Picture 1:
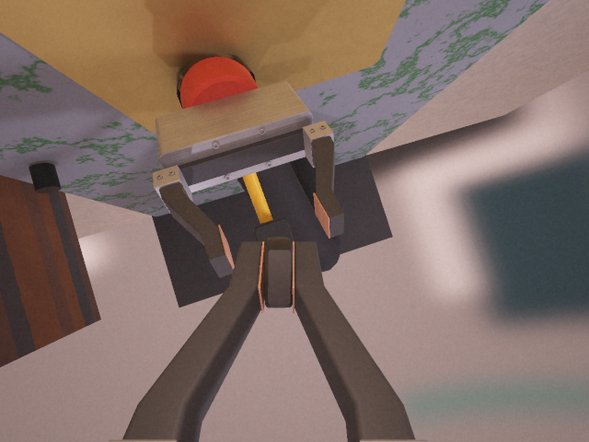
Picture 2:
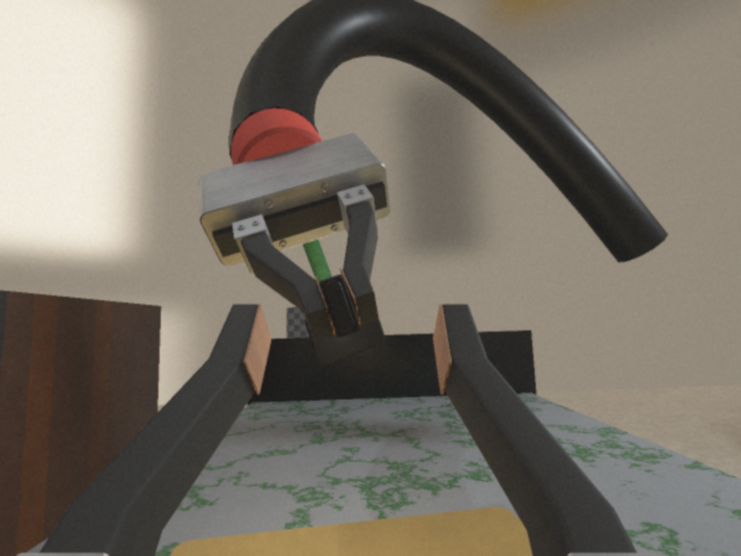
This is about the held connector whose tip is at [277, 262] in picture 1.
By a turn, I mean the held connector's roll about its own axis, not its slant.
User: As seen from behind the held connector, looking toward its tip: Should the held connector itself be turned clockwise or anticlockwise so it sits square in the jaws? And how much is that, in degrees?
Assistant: 0 degrees
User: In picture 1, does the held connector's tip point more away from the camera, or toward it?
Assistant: Away
